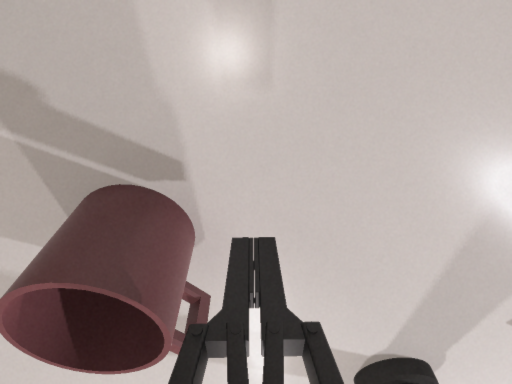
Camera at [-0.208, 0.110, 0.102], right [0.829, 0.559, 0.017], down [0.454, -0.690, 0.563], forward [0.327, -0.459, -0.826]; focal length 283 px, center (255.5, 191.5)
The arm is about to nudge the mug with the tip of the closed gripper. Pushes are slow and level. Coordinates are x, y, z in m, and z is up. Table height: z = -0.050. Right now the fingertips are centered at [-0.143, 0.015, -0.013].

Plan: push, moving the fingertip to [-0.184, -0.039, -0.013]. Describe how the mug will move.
It slides along with almost no turn.
